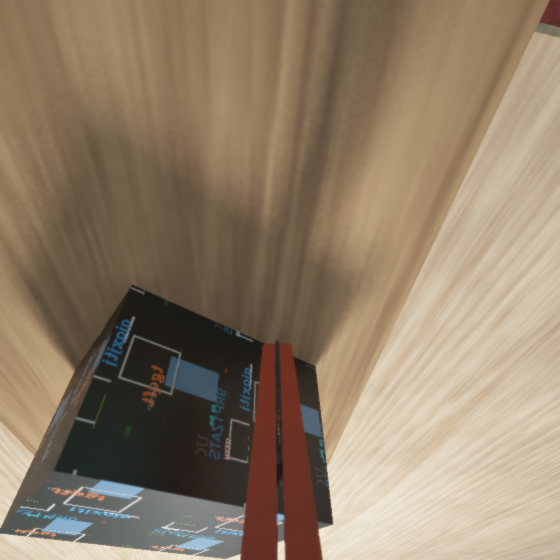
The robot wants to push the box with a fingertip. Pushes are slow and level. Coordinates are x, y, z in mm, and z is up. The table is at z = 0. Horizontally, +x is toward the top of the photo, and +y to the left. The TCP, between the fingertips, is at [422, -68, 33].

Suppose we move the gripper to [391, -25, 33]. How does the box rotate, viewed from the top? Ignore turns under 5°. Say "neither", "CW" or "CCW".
CCW

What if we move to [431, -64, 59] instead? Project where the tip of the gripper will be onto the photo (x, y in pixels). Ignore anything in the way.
[265, 412]
